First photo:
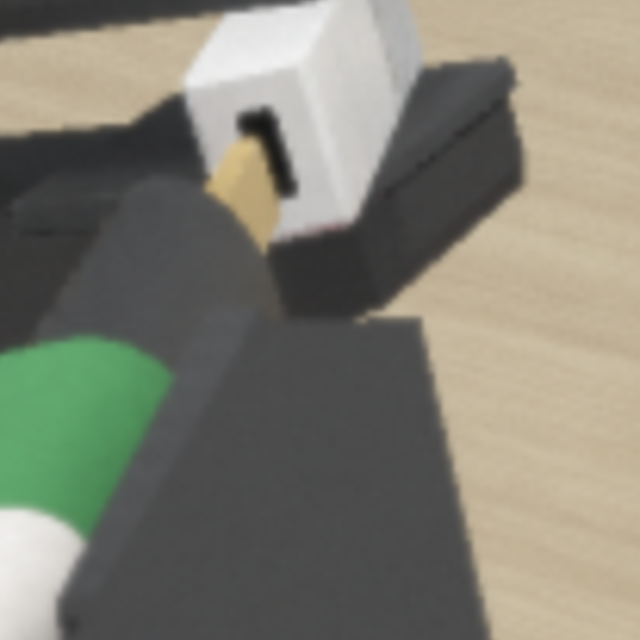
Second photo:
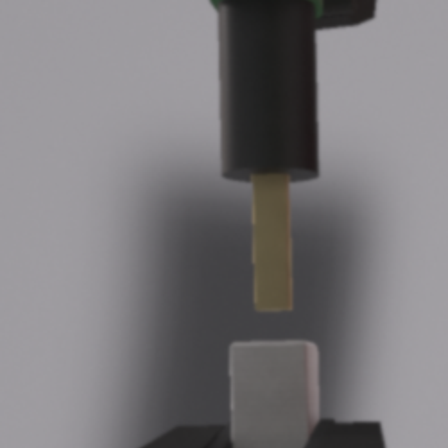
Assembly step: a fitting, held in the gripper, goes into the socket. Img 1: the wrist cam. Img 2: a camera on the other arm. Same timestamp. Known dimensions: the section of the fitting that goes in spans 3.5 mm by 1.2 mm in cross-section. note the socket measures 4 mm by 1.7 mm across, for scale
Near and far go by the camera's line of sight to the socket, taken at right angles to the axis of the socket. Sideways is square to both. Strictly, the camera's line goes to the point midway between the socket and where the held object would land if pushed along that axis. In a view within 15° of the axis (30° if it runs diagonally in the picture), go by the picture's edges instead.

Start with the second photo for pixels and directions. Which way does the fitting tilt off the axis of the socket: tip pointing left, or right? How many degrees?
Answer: Left, 0.2°
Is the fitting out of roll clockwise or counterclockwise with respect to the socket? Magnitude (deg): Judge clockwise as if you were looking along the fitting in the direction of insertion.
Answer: 0.0°
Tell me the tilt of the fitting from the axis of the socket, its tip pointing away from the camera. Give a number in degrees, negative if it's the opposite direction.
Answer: -0.4
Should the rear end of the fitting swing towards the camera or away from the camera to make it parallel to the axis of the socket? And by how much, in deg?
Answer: Towards, 0.4°
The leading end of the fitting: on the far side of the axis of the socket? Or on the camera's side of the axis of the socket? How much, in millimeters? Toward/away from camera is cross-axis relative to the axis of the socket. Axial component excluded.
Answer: 0 mm
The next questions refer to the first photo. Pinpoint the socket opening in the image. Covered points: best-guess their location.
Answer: (267, 154)
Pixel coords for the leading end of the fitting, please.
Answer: (255, 180)
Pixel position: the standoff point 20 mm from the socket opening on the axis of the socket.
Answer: (168, 339)
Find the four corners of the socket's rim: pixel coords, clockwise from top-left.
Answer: (232, 113), (273, 104), (301, 196), (261, 205)
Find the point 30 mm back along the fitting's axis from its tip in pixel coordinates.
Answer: (92, 498)
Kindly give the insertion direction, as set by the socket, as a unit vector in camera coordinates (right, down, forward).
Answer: [0.01, -0.36, 0.93]
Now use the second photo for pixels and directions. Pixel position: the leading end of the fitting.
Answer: (273, 309)
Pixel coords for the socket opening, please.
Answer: (274, 342)
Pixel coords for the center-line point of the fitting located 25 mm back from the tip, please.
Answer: (268, 60)
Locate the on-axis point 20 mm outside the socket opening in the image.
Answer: (269, 142)
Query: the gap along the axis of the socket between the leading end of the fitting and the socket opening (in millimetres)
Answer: 3 mm
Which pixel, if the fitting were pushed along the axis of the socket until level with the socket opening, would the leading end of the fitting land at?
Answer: (274, 343)
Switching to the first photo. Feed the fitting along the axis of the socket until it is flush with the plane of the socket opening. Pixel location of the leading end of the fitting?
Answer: (270, 153)
